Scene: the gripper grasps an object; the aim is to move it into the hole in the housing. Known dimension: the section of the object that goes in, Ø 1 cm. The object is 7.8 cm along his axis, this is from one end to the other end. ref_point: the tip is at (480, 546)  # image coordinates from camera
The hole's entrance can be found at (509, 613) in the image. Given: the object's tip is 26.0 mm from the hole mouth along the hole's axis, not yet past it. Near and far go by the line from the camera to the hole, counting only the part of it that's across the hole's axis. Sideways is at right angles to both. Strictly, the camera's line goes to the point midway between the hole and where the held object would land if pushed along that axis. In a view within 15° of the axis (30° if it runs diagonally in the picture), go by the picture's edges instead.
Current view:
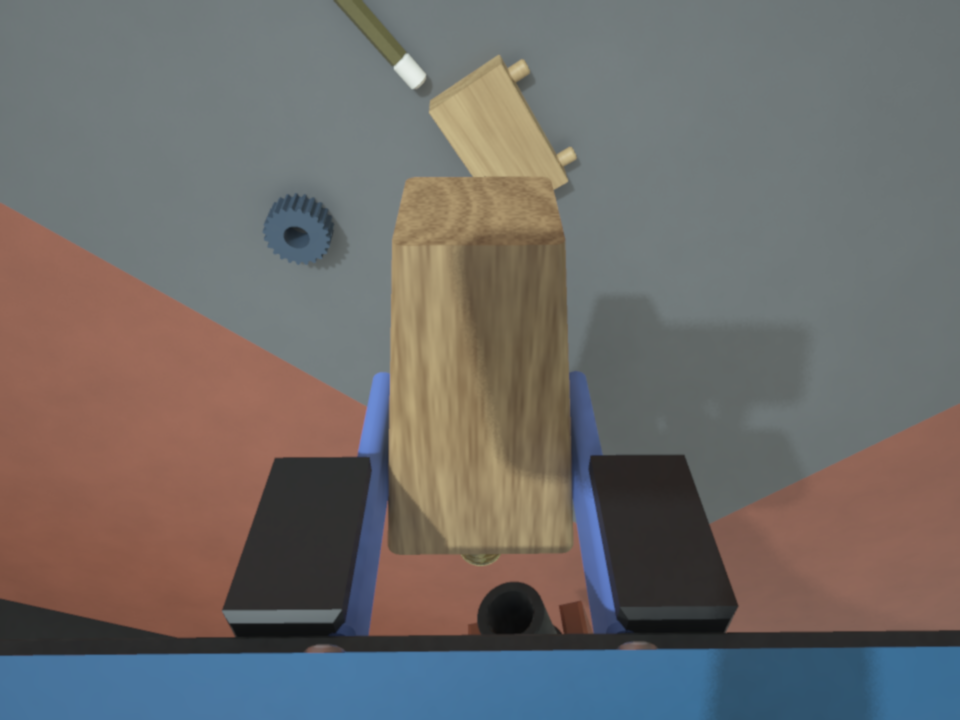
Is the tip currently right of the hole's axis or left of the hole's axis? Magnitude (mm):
right, 0.9 mm
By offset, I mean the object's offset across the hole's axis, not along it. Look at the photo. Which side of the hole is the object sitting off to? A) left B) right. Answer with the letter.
B
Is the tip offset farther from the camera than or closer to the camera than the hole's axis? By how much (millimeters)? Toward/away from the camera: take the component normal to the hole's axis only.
farther, 1.4 mm
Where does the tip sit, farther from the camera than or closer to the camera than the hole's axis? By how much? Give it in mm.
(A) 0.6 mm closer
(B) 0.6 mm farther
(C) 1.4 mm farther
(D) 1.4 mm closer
C
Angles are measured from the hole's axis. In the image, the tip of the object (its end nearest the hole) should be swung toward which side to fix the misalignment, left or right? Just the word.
right
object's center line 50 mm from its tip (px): (479, 367)
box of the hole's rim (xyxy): [486, 590, 533, 637]
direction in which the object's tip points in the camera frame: [0.00, 0.79, 0.62]
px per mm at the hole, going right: 4.2
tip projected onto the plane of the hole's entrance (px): (510, 606)
